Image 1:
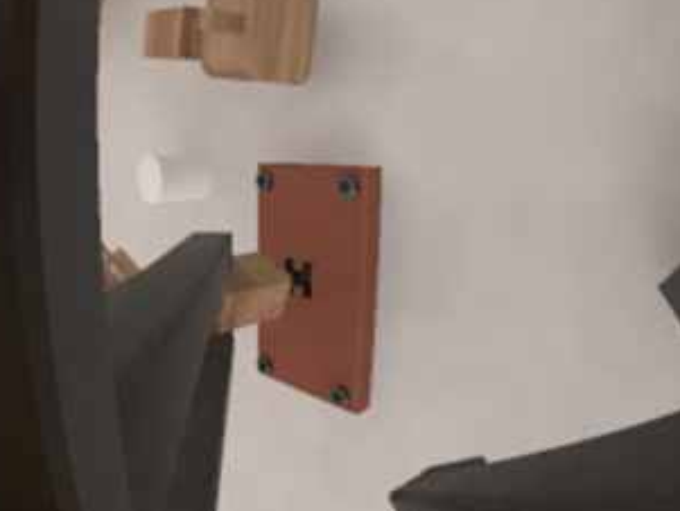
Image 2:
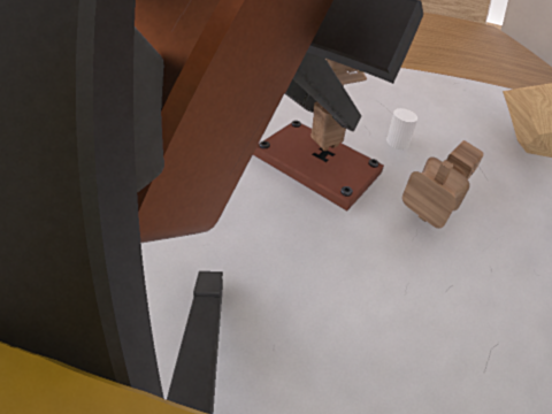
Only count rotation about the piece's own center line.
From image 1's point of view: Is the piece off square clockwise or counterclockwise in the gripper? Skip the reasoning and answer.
clockwise
